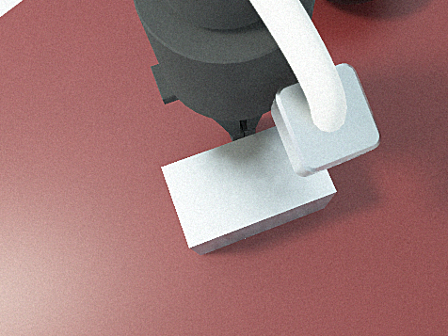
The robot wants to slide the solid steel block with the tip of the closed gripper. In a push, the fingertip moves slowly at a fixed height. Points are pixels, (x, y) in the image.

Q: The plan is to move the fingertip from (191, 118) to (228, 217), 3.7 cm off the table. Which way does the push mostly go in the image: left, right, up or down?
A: down

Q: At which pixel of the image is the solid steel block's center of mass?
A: (249, 189)

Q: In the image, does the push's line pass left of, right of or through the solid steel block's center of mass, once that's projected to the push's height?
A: Left of it

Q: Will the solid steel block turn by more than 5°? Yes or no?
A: Yes
